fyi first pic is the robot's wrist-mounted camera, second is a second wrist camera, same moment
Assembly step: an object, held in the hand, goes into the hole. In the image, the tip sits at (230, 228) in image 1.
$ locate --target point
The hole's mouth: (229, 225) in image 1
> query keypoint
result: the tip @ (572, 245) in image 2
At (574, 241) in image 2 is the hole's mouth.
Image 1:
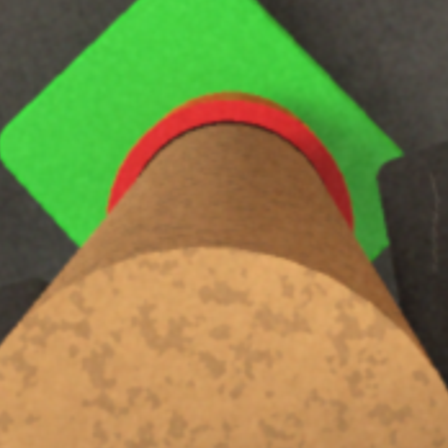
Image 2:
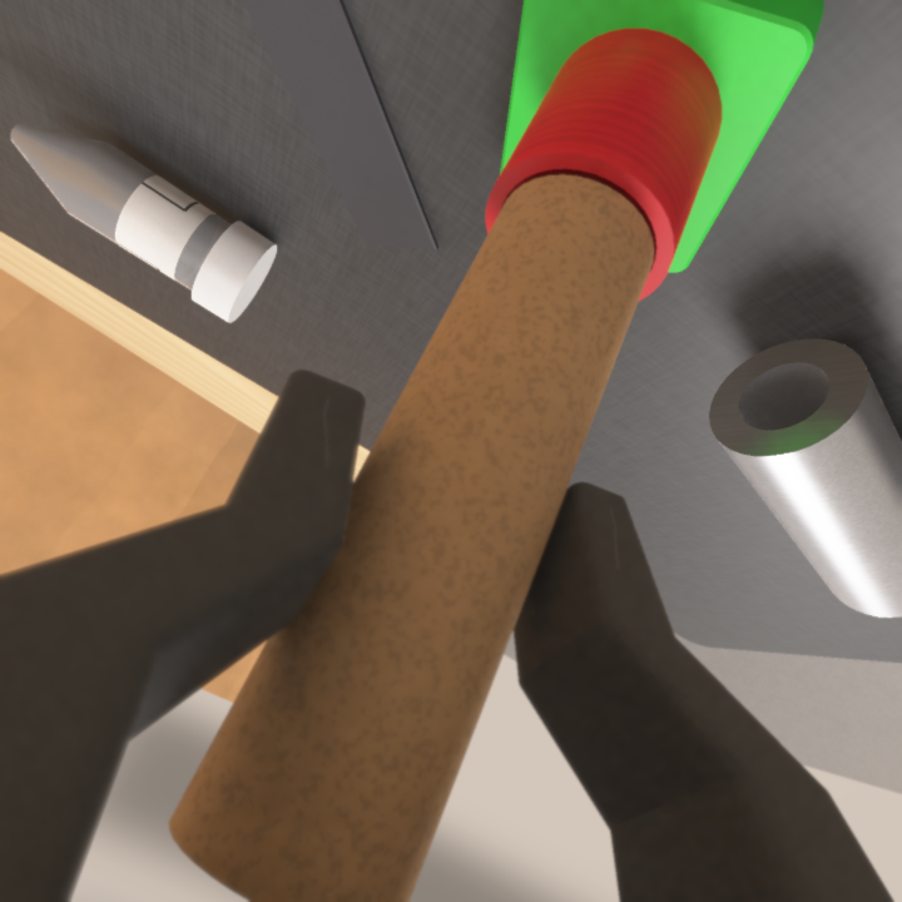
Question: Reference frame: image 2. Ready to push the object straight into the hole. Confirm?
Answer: Yes. It's lined up and straight, so guide it straight in.

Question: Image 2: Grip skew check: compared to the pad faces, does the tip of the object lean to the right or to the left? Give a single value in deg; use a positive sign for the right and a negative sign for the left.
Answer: 11
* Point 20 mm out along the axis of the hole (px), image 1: (228, 251)
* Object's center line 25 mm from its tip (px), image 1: (227, 263)
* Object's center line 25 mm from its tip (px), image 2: (520, 359)
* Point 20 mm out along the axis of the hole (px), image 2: (533, 328)
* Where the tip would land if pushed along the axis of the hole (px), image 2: (575, 240)
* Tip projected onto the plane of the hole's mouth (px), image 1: (230, 227)
